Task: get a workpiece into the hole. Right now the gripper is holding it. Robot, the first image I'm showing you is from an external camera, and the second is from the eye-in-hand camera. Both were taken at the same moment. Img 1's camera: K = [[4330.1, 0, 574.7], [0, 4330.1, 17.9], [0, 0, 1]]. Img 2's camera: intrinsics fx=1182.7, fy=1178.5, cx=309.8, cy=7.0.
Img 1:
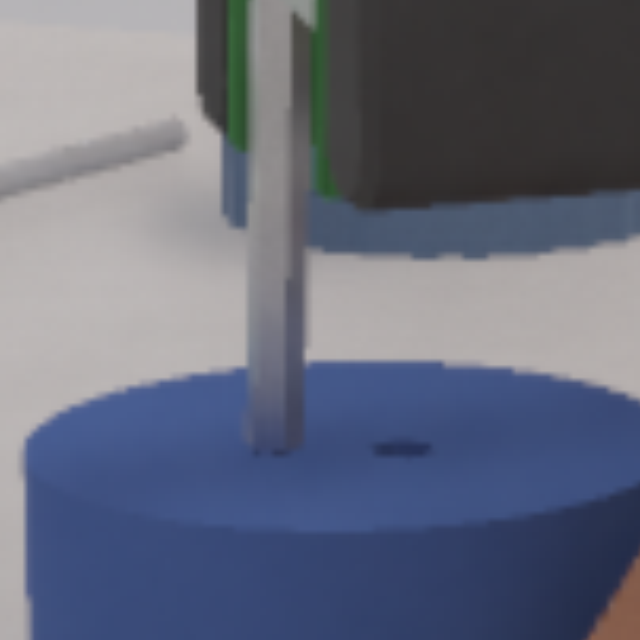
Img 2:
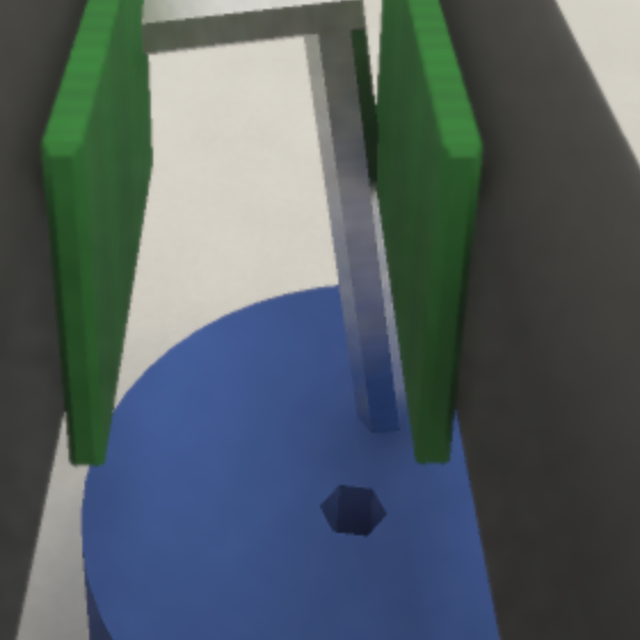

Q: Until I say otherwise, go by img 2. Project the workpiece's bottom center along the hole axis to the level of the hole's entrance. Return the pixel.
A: [384, 421]

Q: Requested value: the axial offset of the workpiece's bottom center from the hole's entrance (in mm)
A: 0 mm

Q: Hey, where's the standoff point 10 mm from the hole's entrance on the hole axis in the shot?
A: [360, 390]

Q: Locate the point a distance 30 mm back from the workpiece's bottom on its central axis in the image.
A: [335, 33]

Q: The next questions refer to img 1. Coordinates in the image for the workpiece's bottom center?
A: [274, 445]

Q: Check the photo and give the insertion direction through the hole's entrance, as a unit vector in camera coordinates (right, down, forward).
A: [0.00, 0.99, 0.16]

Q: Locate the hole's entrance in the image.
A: [403, 449]

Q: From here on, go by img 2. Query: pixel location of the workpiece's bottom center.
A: [384, 417]

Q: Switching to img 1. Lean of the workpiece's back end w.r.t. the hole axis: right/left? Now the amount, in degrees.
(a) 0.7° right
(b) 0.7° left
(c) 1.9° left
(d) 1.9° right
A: d

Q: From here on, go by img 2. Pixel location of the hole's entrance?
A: [353, 509]

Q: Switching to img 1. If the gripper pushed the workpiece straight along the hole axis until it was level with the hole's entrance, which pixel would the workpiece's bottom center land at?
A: [274, 451]

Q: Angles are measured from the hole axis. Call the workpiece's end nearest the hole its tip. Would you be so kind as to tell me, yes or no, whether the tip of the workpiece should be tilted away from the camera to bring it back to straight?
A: No

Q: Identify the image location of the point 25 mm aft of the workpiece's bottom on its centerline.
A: [281, 67]

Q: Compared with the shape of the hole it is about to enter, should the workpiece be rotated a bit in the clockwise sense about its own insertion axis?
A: Yes
